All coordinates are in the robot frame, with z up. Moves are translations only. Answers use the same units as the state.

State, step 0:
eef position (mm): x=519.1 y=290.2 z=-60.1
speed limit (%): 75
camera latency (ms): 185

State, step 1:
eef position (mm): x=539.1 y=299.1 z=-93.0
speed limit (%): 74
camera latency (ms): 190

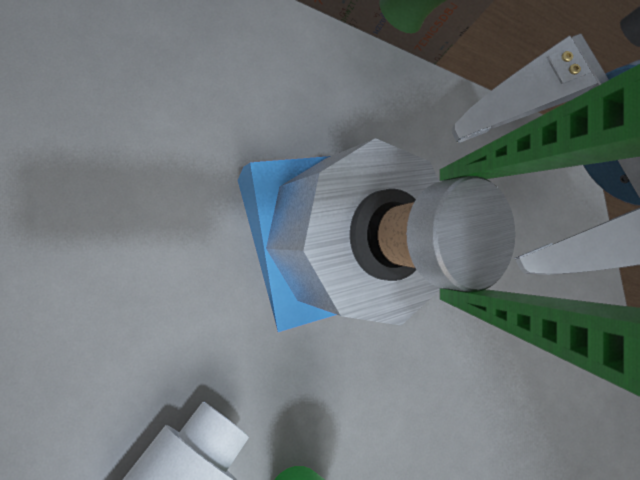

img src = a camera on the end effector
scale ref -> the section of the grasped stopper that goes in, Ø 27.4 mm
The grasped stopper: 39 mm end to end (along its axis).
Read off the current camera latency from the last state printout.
190 ms
